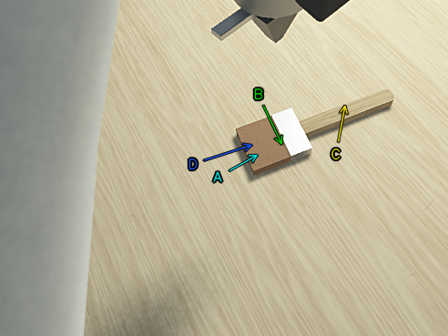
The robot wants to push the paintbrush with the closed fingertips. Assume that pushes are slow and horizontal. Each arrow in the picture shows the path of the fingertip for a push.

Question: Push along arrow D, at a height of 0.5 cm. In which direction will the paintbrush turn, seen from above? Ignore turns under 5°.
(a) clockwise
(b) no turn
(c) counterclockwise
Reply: b
